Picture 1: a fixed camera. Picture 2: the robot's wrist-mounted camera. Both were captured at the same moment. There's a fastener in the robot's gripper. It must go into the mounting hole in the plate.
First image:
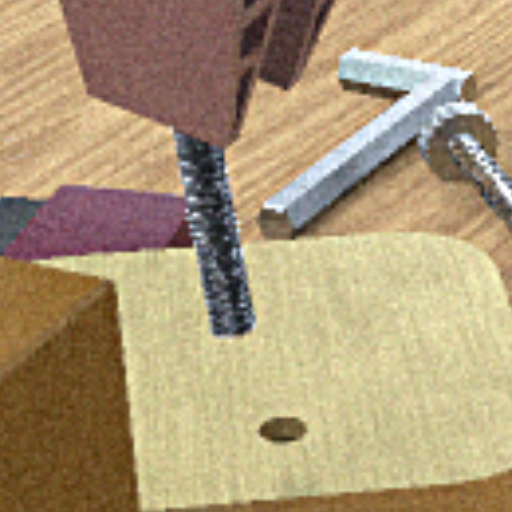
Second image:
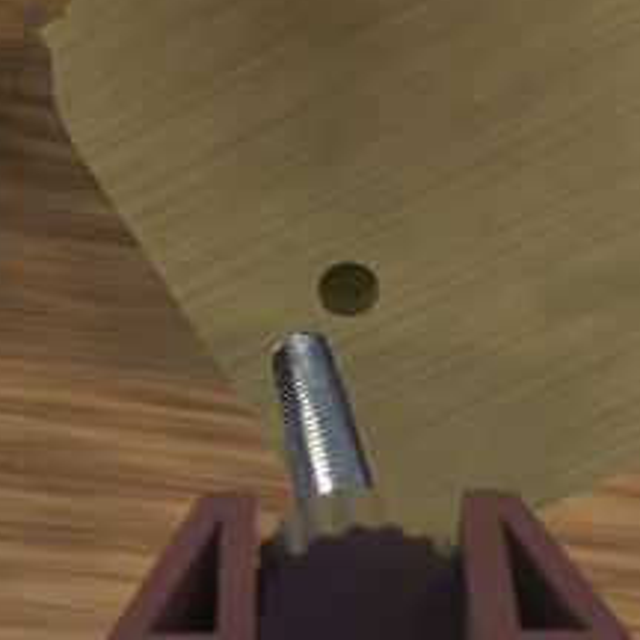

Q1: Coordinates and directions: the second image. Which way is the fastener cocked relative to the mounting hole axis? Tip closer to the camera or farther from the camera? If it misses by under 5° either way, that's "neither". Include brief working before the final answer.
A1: If it were straight, the fastener would be seen about 35° from end-on
It's seen about 27° from end-on
Its back end leans 35 - 27 = 8° closer to the camera, so its tip points farther from the camera
Final answer: Farther
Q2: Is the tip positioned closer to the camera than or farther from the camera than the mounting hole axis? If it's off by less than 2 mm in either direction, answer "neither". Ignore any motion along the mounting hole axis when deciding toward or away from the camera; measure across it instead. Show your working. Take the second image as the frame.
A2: The second image: tip at (303, 359), mounting hole at (348, 289)
The first image: tip at (234, 330), mounting hole at (283, 429)
Let g be the gap along the axis, d the offset away from the second image's camera, and s the offset to the right in the second image
s ≈ -4.8 mm
In the second image it looks 5.7 mm out along the axis: 0.54 g + 0.84 d + 0.02 s = 5.7
In the first image it looks 12.6 mm out along the axis: 0.85 g - 0.2 d + 0.49 s = 12.6
Solving: g = 16.7 mm, d = -3.8 mm
Final answer: Closer
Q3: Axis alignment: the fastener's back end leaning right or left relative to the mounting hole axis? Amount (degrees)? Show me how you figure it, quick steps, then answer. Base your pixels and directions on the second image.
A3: Tip at (303, 359)
30 mm back along its center line: (347, 550)
If it were straight, that would be at (313, 610)
The difference has a component of 38.6 px right
At about 14.07 px/mm, that's 38.6 / 14.07 = 2.7 mm
Its back end leans asin(2.7 / 30) = 5° that way, so its tip points left
Final answer: 5° right
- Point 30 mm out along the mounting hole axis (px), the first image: (270, 221)
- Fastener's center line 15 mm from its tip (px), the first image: (212, 216)
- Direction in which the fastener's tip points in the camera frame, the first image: [0.14, 0.89, 0.43]
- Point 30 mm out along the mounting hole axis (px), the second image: (367, 490)
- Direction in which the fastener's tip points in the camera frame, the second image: [-0.11, -0.17, 0.98]
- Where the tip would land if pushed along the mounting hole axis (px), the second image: (299, 260)
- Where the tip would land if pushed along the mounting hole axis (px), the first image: (242, 444)
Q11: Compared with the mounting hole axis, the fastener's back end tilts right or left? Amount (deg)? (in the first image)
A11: 6° left
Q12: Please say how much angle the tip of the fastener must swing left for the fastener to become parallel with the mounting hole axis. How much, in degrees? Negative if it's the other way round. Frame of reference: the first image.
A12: 6
